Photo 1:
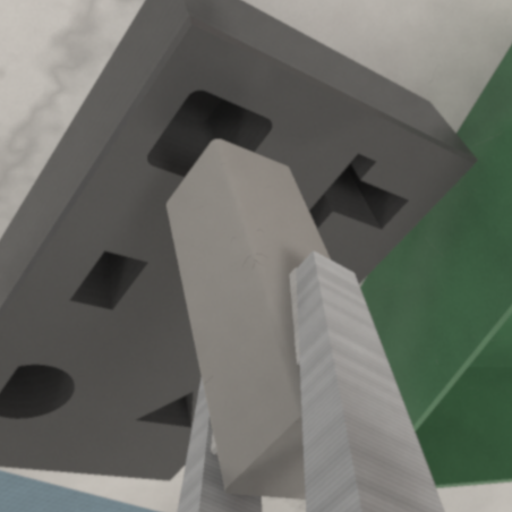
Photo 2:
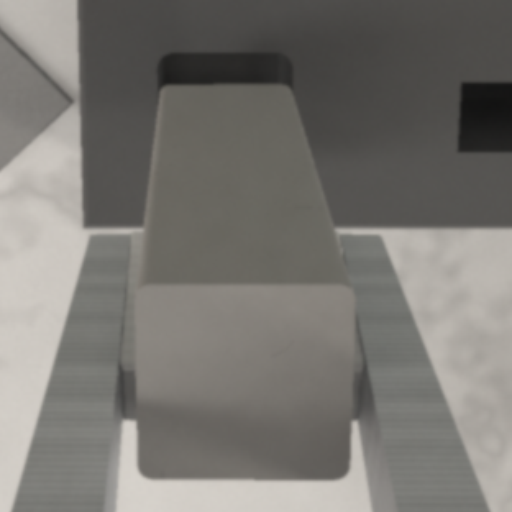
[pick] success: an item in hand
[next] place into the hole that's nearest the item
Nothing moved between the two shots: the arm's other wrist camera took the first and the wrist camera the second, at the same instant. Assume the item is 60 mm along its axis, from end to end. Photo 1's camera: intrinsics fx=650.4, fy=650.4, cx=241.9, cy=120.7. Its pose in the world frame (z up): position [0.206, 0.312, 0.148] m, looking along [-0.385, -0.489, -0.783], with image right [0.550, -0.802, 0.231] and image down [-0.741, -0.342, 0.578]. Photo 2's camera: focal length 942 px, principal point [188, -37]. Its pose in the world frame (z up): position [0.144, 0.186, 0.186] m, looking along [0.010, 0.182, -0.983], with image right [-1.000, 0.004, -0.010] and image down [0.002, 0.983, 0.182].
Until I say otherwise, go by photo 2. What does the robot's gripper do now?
It's lined up and straight, so slide it straight in.
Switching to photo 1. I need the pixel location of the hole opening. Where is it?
[210, 142]
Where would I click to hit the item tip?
[228, 187]
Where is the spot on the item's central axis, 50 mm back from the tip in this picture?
[297, 399]
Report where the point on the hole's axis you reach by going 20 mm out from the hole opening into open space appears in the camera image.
[228, 199]
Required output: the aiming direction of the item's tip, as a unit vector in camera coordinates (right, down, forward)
[-0.23, -0.58, 0.78]
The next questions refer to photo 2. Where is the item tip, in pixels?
[225, 147]
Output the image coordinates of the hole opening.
[224, 117]
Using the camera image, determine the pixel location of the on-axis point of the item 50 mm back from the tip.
[239, 327]
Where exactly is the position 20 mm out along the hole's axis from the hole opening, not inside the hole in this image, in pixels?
[228, 162]
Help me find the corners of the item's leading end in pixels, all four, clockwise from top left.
[159, 84], [292, 84], [290, 208], [161, 208]
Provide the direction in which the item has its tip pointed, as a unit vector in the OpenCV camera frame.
[0.01, -0.18, 0.98]
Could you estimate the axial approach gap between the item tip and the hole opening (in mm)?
16.0 mm
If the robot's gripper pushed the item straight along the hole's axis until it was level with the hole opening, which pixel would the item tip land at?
[223, 113]
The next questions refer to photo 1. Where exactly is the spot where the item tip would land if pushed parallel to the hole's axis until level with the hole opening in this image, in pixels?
[213, 142]
